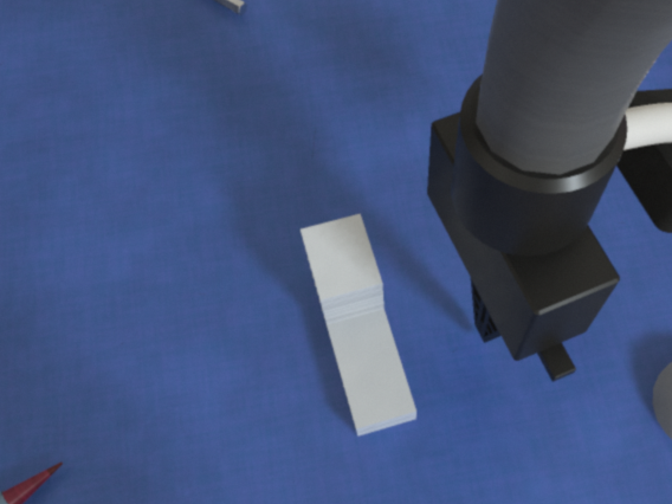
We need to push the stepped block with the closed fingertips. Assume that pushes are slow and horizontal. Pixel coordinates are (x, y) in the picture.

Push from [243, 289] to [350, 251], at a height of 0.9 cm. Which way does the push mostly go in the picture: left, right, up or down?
right

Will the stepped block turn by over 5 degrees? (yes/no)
yes
